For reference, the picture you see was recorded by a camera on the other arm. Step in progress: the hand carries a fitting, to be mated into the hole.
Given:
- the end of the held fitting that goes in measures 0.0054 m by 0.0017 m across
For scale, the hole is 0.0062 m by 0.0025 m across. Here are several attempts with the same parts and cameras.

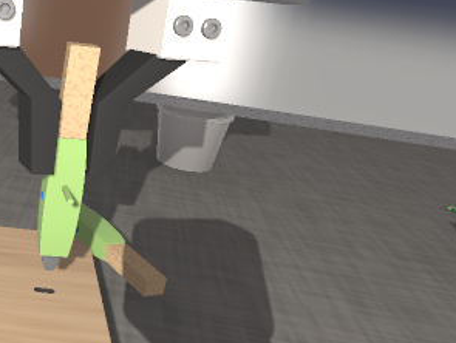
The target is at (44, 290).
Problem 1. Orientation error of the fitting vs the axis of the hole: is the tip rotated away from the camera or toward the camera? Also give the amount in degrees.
0 degrees
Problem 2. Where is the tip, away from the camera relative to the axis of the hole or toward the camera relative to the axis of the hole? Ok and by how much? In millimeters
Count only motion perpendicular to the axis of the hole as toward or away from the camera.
Toward, 7 mm
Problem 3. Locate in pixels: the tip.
(49, 269)
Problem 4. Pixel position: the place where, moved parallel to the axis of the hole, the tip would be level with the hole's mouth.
(44, 302)

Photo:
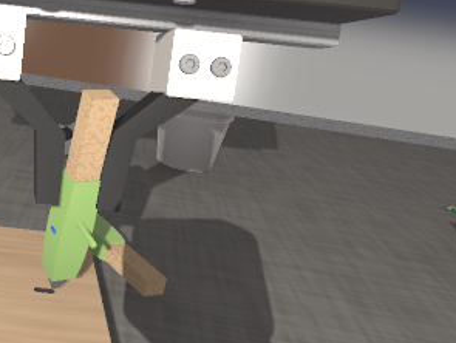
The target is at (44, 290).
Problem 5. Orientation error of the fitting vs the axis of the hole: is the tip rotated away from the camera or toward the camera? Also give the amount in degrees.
Away, 11 degrees
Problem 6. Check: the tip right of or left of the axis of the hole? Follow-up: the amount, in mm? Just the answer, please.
Right, 3 mm
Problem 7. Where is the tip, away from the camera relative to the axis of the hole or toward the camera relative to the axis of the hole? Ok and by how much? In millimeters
Away, 1 mm
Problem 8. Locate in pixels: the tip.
(55, 287)
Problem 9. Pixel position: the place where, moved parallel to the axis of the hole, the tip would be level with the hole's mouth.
(54, 291)

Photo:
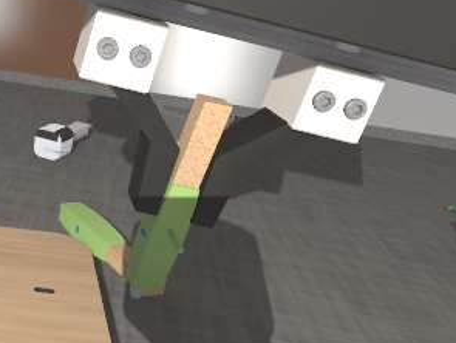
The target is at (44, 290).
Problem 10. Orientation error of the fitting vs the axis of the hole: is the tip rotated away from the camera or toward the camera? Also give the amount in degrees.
Away, 5 degrees
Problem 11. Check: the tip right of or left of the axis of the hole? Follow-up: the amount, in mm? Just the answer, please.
Right, 27 mm
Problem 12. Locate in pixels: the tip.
(134, 297)
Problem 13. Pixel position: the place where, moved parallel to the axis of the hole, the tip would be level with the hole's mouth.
(133, 304)

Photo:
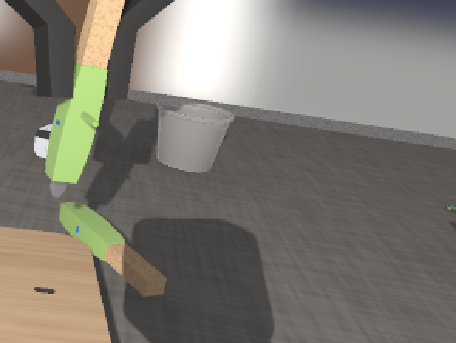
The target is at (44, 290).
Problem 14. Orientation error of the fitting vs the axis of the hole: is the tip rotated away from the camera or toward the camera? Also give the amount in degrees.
Toward, 2 degrees
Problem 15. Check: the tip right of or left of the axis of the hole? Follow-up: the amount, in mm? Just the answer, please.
Left, 1 mm
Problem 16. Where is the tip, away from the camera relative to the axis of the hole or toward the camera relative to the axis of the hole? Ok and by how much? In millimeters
Away, 7 mm
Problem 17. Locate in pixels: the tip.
(55, 196)
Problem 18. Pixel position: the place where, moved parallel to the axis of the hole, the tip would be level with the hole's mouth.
(43, 278)

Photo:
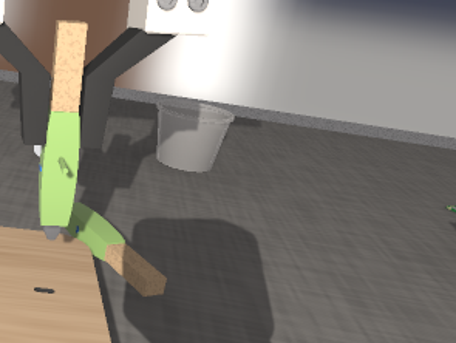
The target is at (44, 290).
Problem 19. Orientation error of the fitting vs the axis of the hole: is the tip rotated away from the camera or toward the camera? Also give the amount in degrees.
Away, 1 degree
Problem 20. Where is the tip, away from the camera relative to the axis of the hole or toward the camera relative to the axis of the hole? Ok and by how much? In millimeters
Away, 4 mm
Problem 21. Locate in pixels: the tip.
(51, 239)
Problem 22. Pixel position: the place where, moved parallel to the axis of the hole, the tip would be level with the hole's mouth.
(44, 284)

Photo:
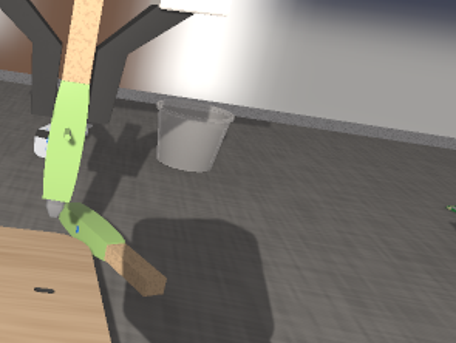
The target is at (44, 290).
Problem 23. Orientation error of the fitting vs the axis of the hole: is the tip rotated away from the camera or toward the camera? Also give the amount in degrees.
Toward, 4 degrees
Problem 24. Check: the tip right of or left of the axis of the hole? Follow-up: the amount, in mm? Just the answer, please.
Left, 1 mm
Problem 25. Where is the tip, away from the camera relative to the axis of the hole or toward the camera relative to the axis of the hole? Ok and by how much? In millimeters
Away, 3 mm
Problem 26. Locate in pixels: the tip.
(53, 216)
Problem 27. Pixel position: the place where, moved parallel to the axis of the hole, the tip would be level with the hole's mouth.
(42, 284)

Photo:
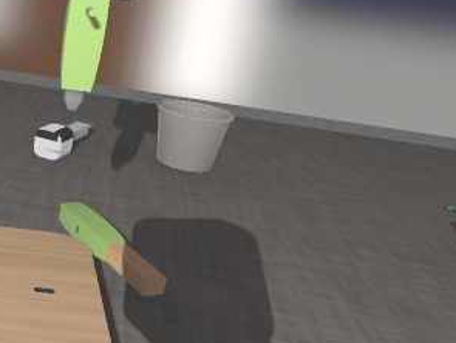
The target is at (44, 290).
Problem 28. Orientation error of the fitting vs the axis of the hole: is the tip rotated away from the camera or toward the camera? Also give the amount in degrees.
0 degrees
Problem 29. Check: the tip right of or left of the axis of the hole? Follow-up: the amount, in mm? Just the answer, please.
0 mm
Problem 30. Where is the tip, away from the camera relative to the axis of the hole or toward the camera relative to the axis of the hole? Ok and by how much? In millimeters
0 mm
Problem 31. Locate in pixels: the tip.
(71, 109)
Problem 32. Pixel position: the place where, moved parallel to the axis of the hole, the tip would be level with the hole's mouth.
(44, 290)

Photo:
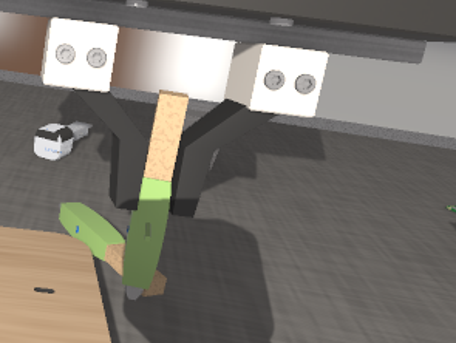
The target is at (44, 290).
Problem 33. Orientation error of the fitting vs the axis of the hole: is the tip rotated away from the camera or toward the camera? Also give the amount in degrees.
Away, 1 degree
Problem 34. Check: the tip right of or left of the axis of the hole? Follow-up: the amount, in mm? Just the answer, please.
Right, 26 mm
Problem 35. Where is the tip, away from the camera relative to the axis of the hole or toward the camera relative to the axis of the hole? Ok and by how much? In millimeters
Away, 6 mm
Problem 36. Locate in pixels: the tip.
(131, 298)
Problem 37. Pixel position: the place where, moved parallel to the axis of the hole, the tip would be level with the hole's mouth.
(131, 299)
